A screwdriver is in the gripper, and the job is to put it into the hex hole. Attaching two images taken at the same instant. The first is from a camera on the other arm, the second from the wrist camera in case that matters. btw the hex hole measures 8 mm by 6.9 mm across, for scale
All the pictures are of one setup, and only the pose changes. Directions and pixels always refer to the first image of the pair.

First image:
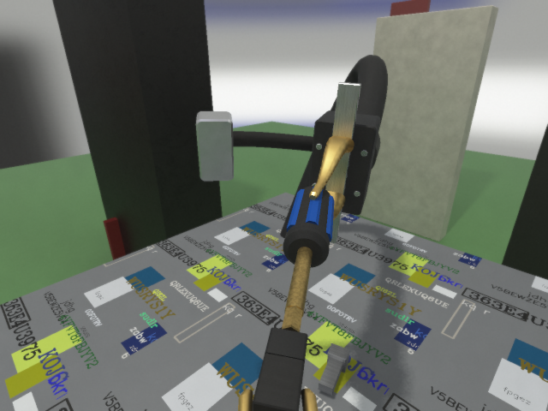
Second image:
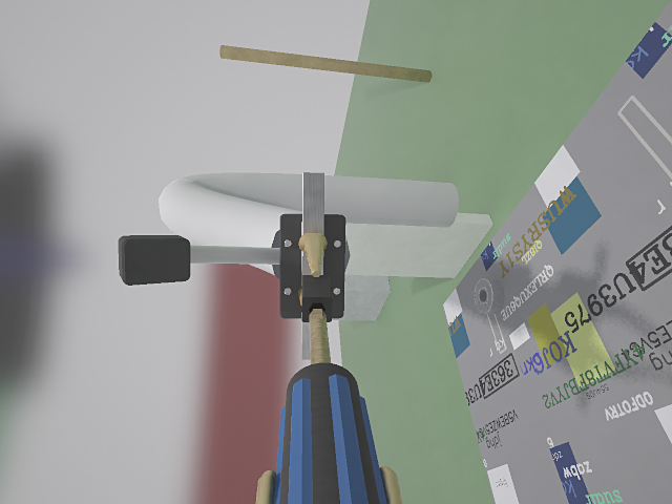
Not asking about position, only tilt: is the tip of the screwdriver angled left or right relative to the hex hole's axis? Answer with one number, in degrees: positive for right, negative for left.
0

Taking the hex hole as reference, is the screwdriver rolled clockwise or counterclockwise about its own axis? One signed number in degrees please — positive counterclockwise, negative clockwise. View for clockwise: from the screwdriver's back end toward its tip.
0

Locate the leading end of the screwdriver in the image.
[290, 333]

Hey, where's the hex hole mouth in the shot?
[288, 344]

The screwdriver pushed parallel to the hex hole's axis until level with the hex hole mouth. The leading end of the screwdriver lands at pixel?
[288, 344]

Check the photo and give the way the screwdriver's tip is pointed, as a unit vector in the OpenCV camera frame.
[-0.19, 0.47, -0.86]

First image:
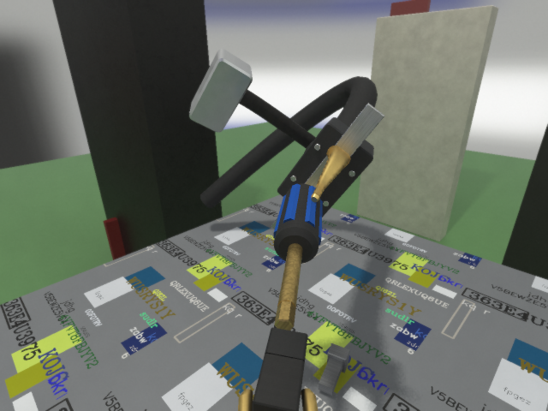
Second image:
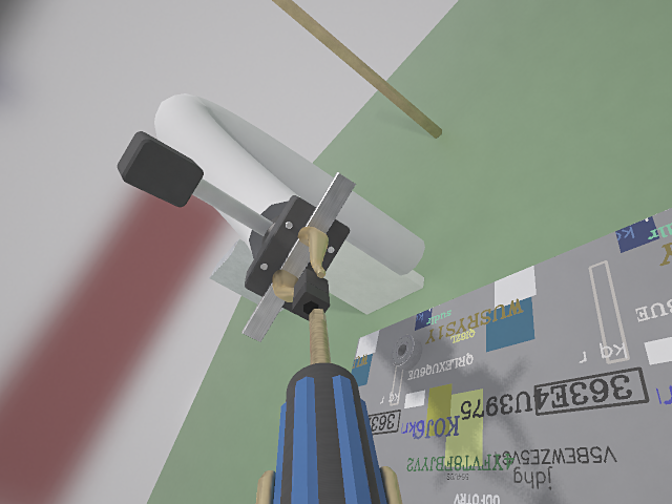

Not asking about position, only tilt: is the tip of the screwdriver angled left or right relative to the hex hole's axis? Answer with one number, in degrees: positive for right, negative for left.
3

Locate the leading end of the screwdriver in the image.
[283, 326]

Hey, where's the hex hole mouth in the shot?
[288, 344]

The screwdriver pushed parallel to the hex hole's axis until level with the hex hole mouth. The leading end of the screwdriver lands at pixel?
[279, 345]

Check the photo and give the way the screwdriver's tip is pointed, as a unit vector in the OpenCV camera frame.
[-0.15, 0.48, -0.87]

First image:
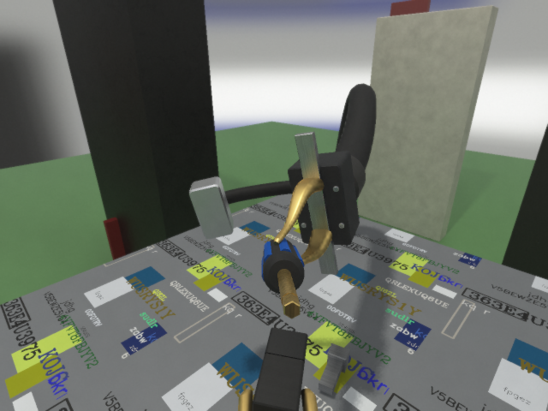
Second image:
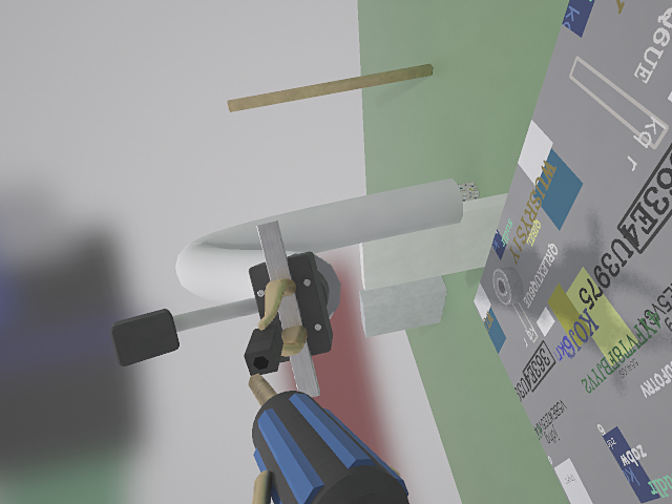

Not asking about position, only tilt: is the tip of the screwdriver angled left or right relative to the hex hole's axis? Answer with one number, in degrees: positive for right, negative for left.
9

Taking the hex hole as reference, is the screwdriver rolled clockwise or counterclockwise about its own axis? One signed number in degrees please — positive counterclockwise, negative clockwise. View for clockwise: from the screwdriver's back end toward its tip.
-2

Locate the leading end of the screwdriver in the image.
[292, 310]

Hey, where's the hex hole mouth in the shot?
[288, 344]

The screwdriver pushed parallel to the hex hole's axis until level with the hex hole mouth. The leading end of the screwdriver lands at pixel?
[285, 345]

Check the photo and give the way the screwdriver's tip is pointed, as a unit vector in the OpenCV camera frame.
[0.03, 0.07, -1.00]
